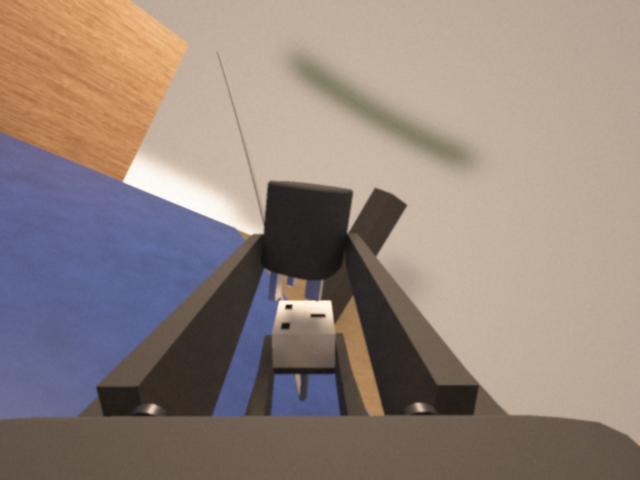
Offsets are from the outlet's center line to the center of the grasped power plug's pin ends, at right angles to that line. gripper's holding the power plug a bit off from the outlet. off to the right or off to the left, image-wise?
to the left

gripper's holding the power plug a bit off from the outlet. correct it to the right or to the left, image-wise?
to the right

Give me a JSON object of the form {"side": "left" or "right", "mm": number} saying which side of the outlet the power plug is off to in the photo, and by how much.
{"side": "left", "mm": 2.6}

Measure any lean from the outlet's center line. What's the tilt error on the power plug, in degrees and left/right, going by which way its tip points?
6.8° left

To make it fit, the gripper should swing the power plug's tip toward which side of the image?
Right

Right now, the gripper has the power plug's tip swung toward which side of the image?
Left

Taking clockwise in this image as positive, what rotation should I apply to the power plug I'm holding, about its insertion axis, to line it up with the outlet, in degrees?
-20.5°

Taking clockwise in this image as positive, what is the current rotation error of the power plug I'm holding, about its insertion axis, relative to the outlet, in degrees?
+20.5°

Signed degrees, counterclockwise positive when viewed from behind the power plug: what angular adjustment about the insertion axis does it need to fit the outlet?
+20.5
